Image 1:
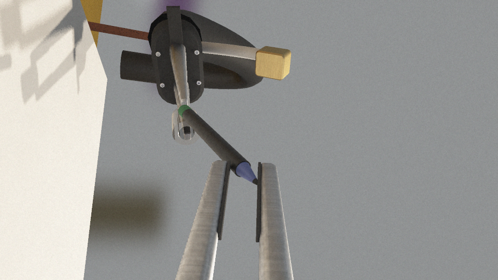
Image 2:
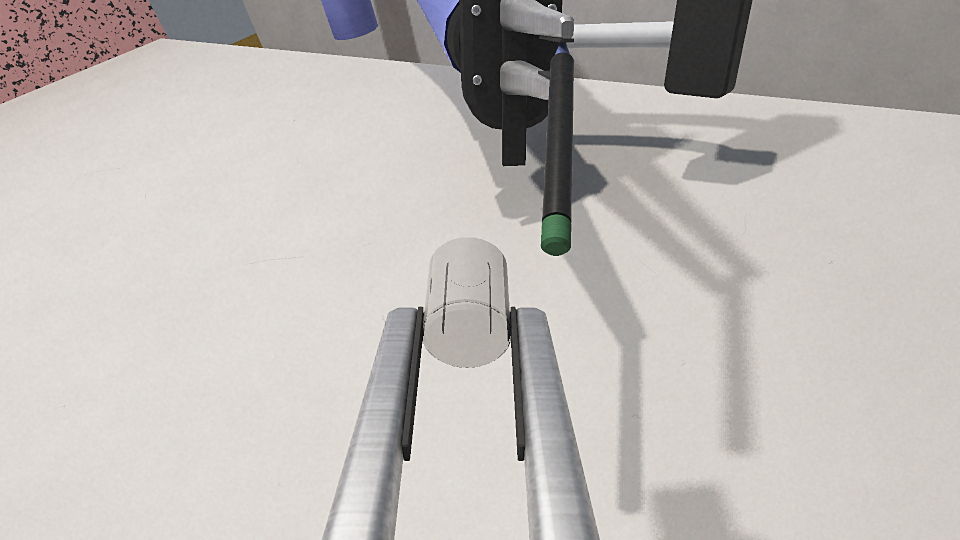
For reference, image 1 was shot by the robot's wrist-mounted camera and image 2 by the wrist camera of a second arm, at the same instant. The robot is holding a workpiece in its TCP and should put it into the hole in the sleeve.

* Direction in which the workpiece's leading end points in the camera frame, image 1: [-0.49, -0.39, 0.78]
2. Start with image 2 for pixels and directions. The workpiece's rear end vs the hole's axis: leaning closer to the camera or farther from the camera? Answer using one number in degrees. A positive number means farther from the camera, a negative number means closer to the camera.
-15
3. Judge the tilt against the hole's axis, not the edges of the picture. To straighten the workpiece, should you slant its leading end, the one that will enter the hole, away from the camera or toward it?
toward
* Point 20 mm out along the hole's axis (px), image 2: [469, 224]
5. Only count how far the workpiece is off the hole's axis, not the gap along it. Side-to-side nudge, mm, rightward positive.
-23.0 mm
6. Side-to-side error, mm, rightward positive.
23.0 mm
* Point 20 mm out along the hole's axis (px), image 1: [188, 148]
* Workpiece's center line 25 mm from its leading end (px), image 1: [197, 123]
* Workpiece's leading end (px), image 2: [555, 249]
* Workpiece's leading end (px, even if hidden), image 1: [183, 110]
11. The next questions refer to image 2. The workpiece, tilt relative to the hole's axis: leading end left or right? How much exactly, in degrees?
7 deg left
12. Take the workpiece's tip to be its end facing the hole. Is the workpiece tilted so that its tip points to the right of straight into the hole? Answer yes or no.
no
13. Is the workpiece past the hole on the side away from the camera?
Yes
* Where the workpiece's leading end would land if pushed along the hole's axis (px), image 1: [183, 104]
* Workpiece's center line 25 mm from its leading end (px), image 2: [558, 181]
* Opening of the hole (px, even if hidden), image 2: [468, 269]
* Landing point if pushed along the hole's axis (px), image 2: [559, 270]
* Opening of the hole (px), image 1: [186, 133]
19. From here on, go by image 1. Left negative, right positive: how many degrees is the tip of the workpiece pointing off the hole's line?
-16°
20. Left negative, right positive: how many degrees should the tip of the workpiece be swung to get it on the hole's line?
16°
